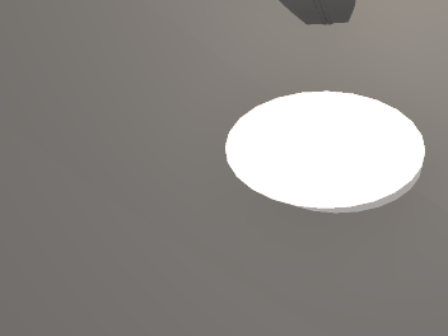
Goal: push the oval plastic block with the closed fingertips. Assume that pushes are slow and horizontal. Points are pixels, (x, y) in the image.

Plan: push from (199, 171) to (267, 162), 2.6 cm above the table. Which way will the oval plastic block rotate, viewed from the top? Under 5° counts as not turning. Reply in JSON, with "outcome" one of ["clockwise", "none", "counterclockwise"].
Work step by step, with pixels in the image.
In the image, it goes mostly right.
The center of mass is at (331, 156).
The push's line passes through the center of mass.
Pushing right, through the center of mass, slides it with almost no turn.
Answer: {"outcome": "none"}
